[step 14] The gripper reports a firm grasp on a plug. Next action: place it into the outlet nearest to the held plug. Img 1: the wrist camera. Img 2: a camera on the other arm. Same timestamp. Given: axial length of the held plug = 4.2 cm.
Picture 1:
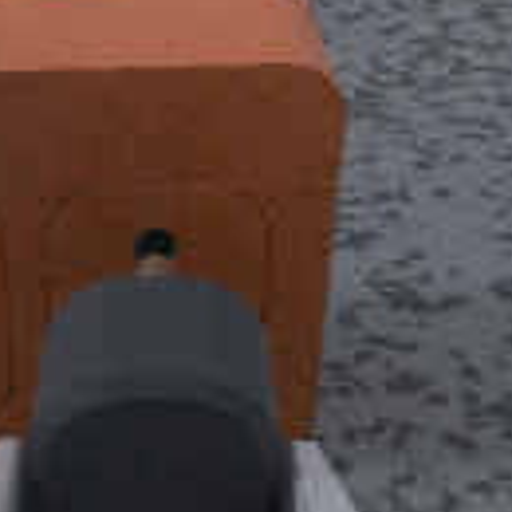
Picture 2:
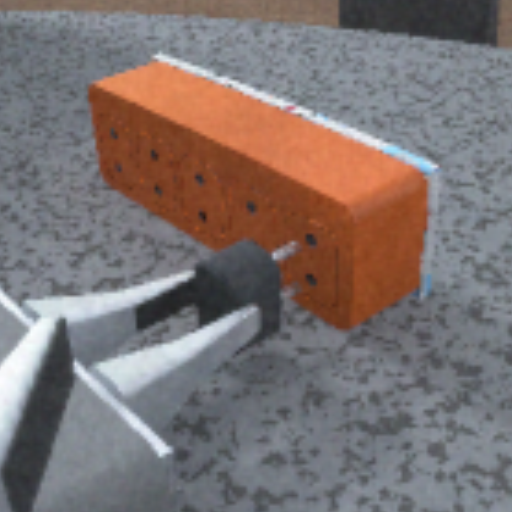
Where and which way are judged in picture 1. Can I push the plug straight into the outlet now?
Yes. It's lined up and straight, so guide it straight in.
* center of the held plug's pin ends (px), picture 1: [154, 333]
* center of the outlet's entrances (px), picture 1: [155, 311]
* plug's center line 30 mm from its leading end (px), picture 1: [153, 467]
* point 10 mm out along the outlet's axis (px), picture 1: [154, 349]
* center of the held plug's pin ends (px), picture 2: [299, 266]
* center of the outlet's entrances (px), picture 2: [311, 260]
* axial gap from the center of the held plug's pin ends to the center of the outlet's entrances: 6.4 mm
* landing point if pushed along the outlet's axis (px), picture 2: [311, 260]
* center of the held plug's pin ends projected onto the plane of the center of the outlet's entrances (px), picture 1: [155, 309]
